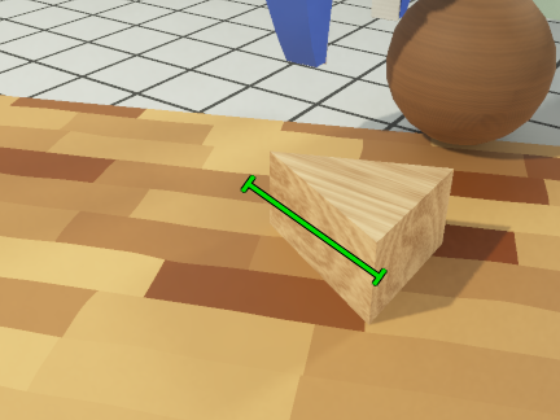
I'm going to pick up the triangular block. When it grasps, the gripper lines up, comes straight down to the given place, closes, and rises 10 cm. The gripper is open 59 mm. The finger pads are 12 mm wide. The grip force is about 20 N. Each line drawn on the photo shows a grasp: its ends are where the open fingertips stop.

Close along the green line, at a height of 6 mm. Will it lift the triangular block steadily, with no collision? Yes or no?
No
